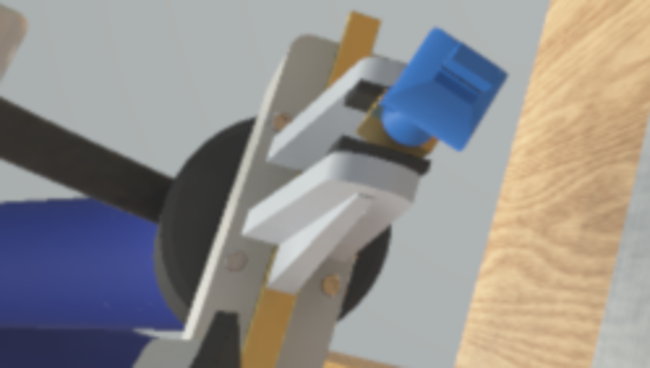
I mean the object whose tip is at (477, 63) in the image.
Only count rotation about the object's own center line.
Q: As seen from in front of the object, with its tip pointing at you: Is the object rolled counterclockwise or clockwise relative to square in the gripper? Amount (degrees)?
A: 16 deg clockwise
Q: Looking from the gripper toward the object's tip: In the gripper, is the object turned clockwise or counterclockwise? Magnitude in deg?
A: 16 deg counterclockwise
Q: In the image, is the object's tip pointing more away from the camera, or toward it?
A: Toward
